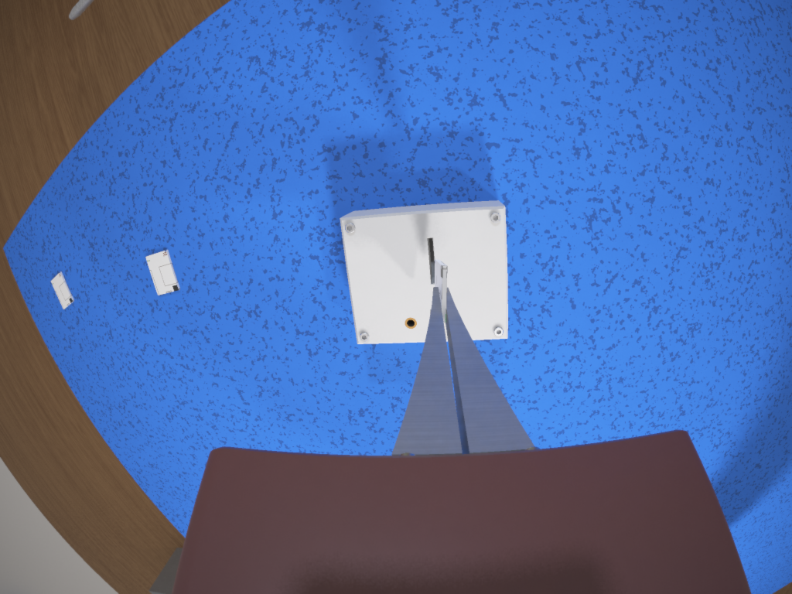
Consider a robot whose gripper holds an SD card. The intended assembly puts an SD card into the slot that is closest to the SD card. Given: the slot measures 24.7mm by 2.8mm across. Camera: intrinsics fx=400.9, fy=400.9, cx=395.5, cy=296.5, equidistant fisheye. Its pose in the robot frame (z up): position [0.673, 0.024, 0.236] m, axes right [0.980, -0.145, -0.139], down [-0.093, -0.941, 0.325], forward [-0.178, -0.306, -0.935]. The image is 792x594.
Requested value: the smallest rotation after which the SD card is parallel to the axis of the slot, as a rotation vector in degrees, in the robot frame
[8, -9, 0]

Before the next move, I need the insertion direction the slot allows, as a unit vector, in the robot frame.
[0.00, 0.00, -1.00]

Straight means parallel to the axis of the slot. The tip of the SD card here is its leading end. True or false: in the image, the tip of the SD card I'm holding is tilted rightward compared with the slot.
False

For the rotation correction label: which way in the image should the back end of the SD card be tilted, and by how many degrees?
Left, 6.5°

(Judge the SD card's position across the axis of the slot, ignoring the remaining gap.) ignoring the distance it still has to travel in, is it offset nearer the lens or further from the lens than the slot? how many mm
further from the lens, 6.9 mm

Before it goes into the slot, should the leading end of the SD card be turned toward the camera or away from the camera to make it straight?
toward

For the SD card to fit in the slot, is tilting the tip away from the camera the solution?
No

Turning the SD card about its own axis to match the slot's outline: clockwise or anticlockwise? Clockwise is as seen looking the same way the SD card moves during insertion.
Anticlockwise

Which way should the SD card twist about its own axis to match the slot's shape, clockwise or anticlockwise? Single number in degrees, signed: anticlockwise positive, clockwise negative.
5.1

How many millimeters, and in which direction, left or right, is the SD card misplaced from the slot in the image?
4.5 mm, right

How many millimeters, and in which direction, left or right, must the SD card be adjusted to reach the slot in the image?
4.5 mm, left

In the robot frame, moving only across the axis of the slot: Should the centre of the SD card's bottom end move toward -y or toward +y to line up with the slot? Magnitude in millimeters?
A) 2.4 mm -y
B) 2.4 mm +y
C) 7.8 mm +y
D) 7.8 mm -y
C
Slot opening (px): [431, 261]
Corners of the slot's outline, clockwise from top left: [427, 238], [432, 237], [436, 283], [430, 283]
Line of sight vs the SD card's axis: 10.0°
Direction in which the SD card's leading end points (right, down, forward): [0.00, -0.17, 0.98]

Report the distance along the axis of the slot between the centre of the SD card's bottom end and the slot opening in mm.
Unclear when looking along the axis: about 4 to 26 mm. A look from the side would settle it.
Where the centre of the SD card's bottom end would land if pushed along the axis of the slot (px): [437, 275]
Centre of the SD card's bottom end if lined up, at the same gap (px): [430, 268]
